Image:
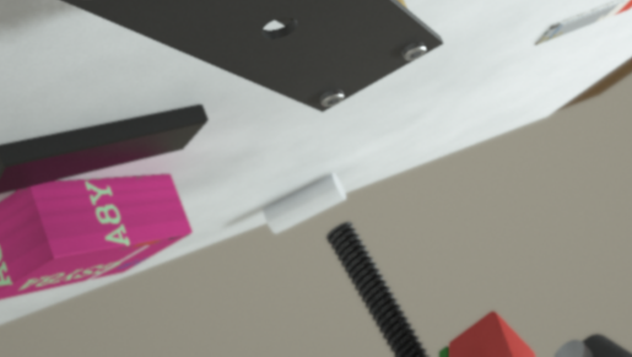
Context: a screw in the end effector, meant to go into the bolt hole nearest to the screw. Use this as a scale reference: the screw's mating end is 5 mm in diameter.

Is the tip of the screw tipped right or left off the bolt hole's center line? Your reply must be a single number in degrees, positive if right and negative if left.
-10
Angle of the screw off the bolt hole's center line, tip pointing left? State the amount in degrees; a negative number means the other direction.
10
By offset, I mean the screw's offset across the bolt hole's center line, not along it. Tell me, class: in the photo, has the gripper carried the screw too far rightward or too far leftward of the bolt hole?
It has carried it too far leftward.
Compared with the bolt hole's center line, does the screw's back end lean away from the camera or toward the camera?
Toward
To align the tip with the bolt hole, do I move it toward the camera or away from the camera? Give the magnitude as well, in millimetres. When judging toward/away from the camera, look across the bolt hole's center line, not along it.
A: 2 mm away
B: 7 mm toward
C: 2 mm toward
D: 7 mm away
C
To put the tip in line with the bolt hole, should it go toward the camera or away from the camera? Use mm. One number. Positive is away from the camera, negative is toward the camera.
-2
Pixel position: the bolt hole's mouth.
(279, 28)
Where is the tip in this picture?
(338, 229)
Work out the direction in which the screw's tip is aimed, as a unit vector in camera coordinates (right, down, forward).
[-0.53, -0.75, 0.39]
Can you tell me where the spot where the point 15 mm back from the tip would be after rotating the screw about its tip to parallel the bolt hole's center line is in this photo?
(370, 319)
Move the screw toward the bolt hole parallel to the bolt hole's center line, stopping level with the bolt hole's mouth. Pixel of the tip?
(271, 38)
